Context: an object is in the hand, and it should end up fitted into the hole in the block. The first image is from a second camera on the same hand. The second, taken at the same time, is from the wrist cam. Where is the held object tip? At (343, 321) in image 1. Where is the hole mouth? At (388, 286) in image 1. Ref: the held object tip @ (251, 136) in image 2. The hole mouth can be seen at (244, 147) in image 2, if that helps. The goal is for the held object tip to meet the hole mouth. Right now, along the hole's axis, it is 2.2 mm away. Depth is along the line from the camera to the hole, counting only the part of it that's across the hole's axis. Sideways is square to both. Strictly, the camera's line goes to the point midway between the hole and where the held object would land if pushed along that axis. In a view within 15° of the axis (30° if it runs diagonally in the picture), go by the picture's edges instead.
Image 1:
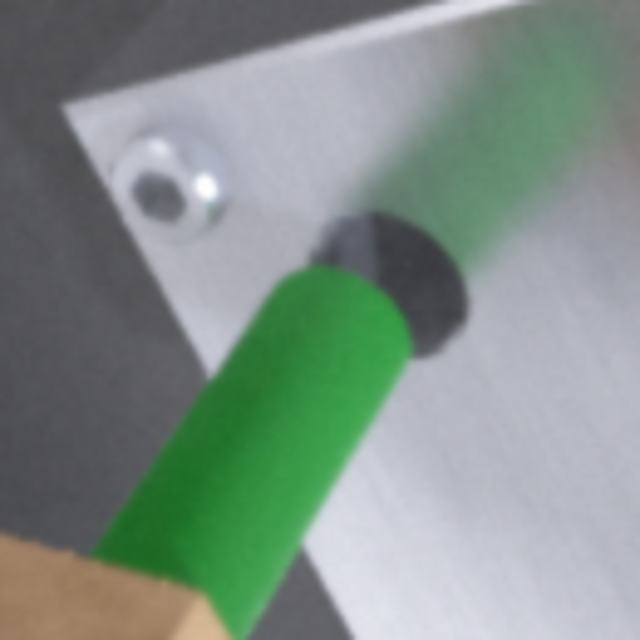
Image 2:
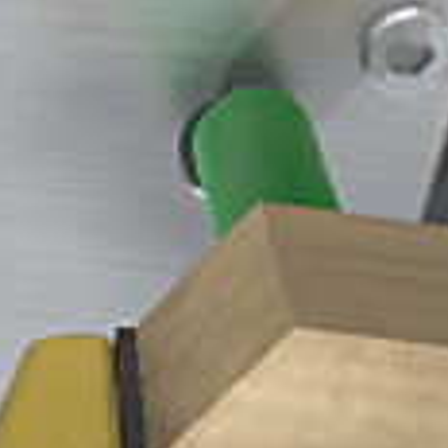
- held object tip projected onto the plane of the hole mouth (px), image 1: (361, 297)
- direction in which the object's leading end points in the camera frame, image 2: [0.00, -0.49, 0.87]
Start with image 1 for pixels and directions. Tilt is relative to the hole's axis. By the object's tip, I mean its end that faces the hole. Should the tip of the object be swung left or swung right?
It should be swung right.
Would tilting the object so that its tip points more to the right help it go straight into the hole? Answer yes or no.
yes
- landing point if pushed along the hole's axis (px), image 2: (246, 122)
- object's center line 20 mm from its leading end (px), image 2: (295, 287)
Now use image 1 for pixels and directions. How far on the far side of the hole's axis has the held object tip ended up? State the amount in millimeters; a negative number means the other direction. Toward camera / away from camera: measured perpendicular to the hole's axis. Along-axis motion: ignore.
2
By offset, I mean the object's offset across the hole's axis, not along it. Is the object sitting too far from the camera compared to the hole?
Yes
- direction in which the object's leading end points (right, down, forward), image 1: [0.29, -0.44, 0.85]
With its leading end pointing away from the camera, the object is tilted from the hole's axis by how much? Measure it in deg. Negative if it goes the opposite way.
-1
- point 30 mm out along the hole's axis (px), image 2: (338, 384)
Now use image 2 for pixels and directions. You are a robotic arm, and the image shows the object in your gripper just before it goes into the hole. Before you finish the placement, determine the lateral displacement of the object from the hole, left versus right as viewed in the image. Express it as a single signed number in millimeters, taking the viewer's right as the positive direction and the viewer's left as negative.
+1 mm
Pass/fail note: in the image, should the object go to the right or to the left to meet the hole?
To the left
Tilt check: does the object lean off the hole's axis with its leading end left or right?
right
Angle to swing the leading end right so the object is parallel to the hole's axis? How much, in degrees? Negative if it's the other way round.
-3
